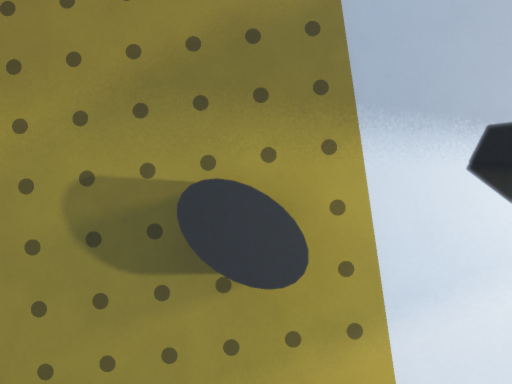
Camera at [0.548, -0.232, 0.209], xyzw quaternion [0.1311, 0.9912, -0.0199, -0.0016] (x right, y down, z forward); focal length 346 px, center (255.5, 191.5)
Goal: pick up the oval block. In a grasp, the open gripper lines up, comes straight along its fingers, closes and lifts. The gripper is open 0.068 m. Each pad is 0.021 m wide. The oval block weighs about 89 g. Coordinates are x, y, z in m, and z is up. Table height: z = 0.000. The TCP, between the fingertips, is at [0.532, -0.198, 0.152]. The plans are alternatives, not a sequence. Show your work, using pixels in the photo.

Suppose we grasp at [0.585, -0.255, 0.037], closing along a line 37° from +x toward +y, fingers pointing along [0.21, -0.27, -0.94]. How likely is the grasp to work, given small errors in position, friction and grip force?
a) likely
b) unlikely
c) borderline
Open fingertips: [129, 236] and [214, 128]
Their height above the table: 0.037 m
Way in: clear.
The fingers overlap it by 0.008 m from their tips.
They meet a corner or a slope.
That's too steep for friction to hold.
Answer: b

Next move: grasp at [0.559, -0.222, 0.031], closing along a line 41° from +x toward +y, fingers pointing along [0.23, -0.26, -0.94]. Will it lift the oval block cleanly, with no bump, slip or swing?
Open fingertips: [204, 286] and [277, 175]
Their height above the table: 0.031 m
Way in: clear.
The fingers overlap it by 0.014 m from their tips.
Width at the pads: 0.043 m
Once gripped, the pads press on it head-on.
Weight: about 89 g
Center of mass: [244, 230]
The pads can hold that.
Answer: Yes

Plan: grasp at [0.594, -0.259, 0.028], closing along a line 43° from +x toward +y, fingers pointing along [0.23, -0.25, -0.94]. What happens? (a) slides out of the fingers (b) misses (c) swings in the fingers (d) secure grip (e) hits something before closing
Open fingertips: [123, 233] and [193, 123]
Their height above the table: 0.028 m
Way in: clear.
Between the pads: nothing. They close 0.001 m to the side of it.
Answer: b

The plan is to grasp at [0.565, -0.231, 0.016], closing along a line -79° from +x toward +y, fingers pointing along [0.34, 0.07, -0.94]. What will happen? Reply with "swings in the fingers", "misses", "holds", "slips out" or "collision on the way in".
Open fingertips: [200, 161] and [255, 271]
Their height above the table: 0.016 m
Way in: a finger hits the oval block at [293, 264].
Answer: collision on the way in
